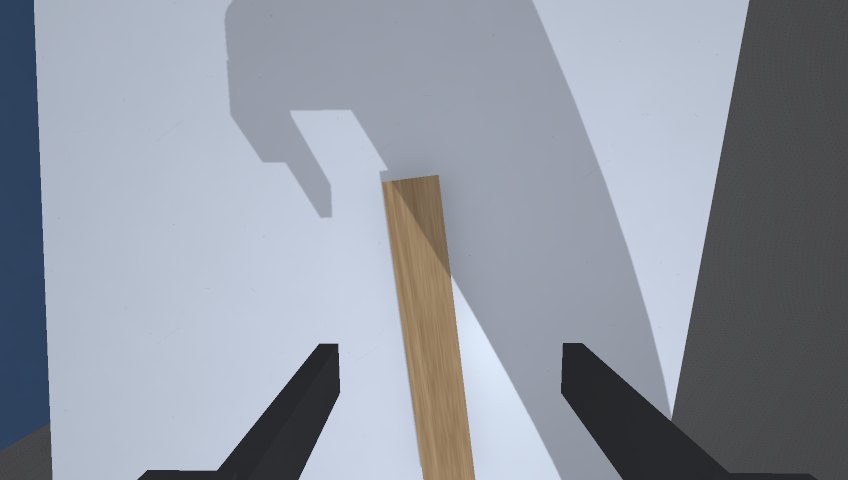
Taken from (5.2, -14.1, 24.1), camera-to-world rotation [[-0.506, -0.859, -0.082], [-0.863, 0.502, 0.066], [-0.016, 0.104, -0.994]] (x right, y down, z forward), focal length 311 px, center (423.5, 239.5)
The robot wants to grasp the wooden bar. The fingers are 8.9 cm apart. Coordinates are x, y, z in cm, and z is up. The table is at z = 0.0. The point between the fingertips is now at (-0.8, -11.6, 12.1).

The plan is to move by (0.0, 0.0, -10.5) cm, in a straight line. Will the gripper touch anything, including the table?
No
